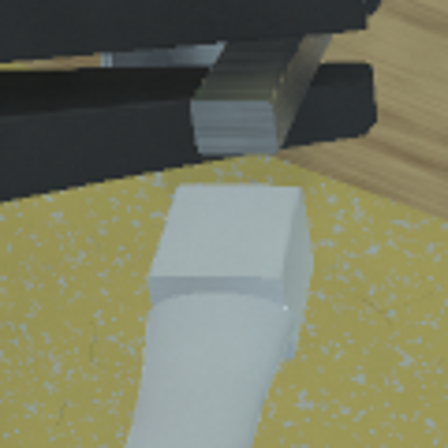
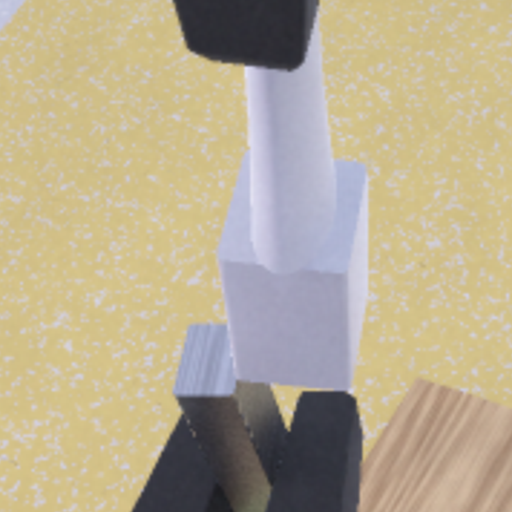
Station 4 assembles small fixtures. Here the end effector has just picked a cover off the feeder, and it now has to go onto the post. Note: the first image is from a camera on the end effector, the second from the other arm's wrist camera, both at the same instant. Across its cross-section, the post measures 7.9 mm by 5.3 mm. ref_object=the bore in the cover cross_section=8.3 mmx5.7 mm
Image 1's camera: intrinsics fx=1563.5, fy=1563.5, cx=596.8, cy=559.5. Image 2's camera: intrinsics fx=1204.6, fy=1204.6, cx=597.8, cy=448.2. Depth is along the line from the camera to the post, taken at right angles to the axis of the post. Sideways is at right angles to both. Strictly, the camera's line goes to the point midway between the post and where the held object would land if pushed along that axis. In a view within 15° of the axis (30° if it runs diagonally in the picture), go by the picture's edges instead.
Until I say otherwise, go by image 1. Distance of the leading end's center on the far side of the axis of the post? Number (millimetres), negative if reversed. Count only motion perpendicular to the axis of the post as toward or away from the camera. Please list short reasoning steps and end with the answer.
Image 1: leading end at (246, 225), post at (234, 128)
Image 2: leading end at (304, 333), post at (211, 358)
Let g be the gap along the axis, d the offset away from image 1's camera, and s the offset to the right in image 1
s ≈ 5.0 mm
In image 1 it looks 7.5 mm out along the axis: 0.46 g + 0.89 d - 0.03 s = 7.5
In image 2 it looks -0.8 mm out along the axis: 0.66 g - 0.65 d + 0.38 s = -0.8
Solving: g = 2.9 mm, d = 7.1 mm
So: +7.1

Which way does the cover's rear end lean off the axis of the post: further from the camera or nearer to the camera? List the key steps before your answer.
If it were straight, the cover would be seen about 30° from end-on
It's seen about 37° from end-on
Its rear end leans 37 - 30 = 7° further from the camera, so its leading end points nearer to the camera
So: further

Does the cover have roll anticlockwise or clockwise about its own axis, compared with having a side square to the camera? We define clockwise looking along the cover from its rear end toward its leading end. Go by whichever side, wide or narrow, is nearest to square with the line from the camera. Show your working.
Across its leading end, its midline runs from (184, 225) to (309, 226)
Square to the camera, that would run from (184, 206) to (307, 244)
So it's rolled about 21° anticlockwise
So: anticlockwise
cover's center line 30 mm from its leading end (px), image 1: (192, 434)
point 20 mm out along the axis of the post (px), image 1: (183, 224)
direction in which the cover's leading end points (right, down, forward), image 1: [0.00, -0.74, 0.68]
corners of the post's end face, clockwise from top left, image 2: (189, 323), (248, 323), (233, 394), (171, 394)
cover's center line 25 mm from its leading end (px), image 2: (286, 97)
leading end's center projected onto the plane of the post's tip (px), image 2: (311, 354)
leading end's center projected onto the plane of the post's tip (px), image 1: (253, 211)

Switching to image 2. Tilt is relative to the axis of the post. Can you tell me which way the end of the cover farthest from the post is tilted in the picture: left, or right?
Right

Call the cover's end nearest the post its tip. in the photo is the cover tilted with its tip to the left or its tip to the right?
left
